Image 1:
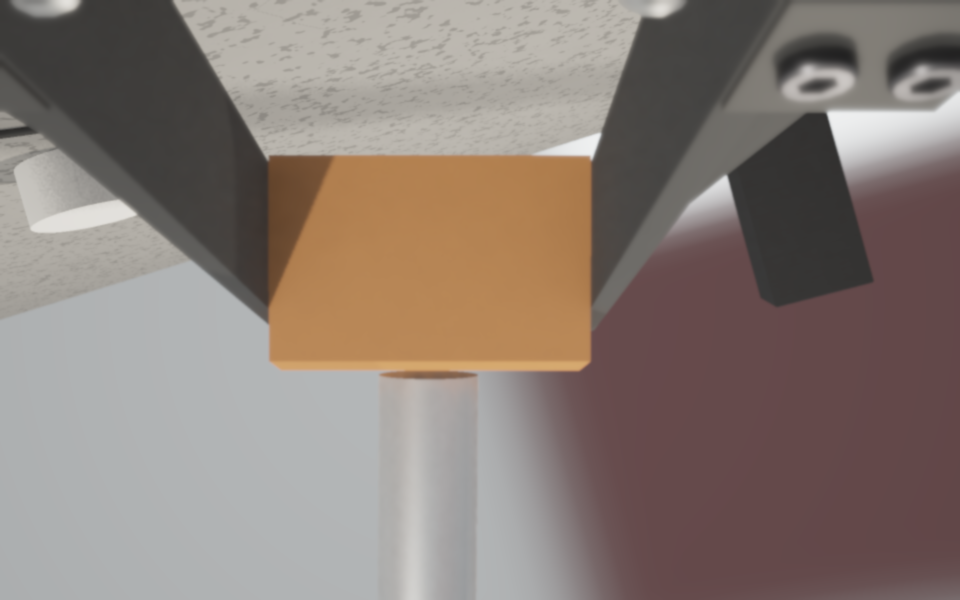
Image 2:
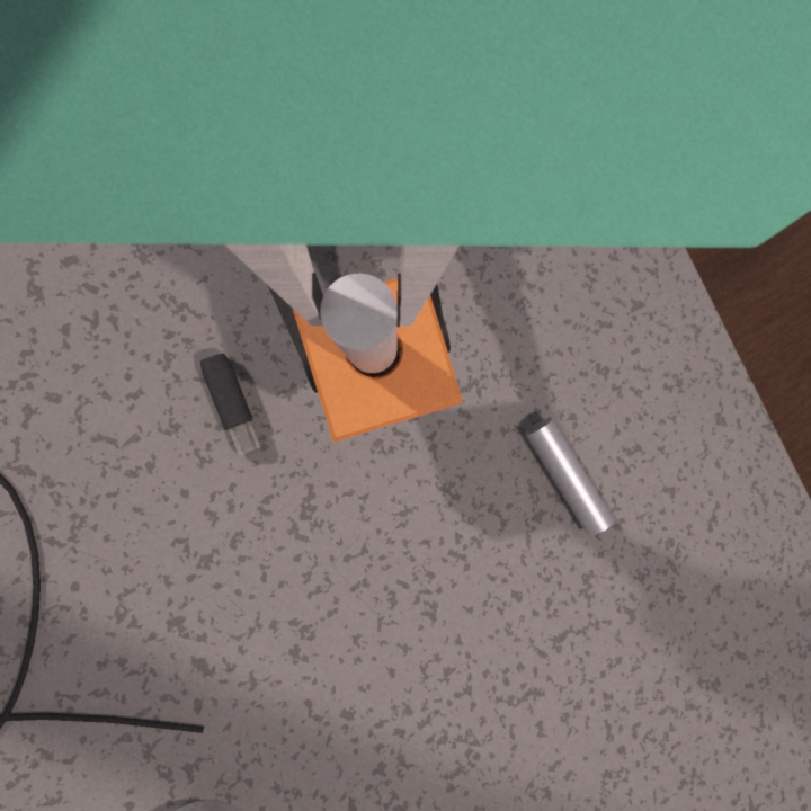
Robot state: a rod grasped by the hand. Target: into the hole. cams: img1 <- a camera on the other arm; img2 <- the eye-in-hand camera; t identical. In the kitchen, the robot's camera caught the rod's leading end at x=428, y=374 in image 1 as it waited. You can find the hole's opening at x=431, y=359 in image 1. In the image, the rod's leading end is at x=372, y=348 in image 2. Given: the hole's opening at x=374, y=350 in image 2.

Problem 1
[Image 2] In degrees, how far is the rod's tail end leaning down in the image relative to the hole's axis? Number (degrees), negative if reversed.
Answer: 0

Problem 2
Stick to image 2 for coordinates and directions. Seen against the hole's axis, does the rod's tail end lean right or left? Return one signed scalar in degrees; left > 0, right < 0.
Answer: 0

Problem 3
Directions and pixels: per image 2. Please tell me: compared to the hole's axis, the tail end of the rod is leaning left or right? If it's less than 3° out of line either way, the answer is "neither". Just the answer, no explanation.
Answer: neither

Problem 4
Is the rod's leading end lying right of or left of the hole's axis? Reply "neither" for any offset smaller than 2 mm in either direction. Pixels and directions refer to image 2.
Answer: neither

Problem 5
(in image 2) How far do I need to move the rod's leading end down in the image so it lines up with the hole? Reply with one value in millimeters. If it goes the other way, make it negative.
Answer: 0.4

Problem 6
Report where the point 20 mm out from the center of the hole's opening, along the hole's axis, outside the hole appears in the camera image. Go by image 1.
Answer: x=431, y=464

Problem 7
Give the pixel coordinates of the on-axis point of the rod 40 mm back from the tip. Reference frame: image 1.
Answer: x=427, y=583

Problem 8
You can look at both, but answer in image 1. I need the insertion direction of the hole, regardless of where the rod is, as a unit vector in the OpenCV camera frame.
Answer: [0.00, -1.00, -0.02]

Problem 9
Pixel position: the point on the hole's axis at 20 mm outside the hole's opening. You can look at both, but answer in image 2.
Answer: x=372, y=343

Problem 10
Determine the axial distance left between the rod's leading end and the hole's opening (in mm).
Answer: 2.8 mm

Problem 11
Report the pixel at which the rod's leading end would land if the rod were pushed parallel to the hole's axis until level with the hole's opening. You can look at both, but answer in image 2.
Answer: x=372, y=349

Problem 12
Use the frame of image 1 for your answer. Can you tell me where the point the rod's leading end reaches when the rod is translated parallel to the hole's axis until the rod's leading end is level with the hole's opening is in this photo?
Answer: x=428, y=360
